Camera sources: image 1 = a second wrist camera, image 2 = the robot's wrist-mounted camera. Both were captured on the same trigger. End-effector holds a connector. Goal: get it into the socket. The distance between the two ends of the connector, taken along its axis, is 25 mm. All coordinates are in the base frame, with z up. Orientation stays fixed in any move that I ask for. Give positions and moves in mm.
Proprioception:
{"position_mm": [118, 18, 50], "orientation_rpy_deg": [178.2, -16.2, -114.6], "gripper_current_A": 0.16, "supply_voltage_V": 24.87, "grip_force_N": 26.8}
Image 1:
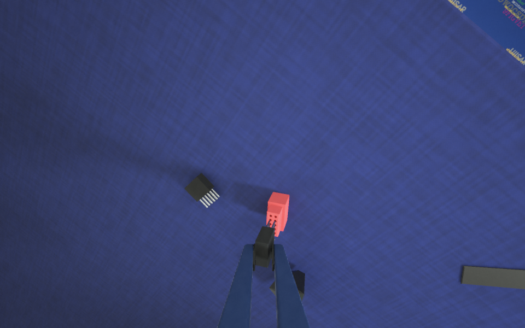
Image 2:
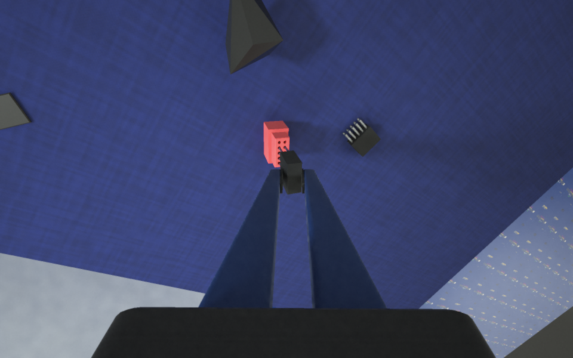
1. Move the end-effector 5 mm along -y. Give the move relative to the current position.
[0, -5, 0]
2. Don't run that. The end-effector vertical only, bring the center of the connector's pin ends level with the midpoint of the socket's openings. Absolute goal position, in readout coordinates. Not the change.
[118, 18, 43]
